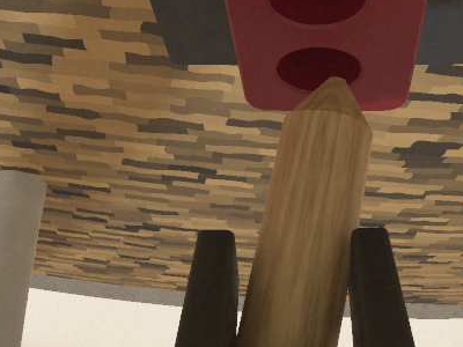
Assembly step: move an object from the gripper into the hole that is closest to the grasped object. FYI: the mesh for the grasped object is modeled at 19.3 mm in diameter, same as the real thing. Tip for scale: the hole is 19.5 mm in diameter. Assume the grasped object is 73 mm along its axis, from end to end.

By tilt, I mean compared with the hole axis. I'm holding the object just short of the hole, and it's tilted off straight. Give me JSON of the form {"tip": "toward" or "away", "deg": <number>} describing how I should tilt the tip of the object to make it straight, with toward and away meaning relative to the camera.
{"tip": "away", "deg": 5}

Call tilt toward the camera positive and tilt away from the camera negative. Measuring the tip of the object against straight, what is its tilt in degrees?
+5°

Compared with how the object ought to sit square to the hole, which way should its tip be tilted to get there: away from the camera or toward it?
Away from the camera

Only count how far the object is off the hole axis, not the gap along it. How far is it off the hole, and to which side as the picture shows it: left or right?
4 mm to the right

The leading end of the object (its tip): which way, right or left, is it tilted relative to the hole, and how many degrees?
Right, 9°

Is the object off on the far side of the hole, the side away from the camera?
No

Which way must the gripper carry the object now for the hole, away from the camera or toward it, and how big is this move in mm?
Away from the camera, 5 mm.

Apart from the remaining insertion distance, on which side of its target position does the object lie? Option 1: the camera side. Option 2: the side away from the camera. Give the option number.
1
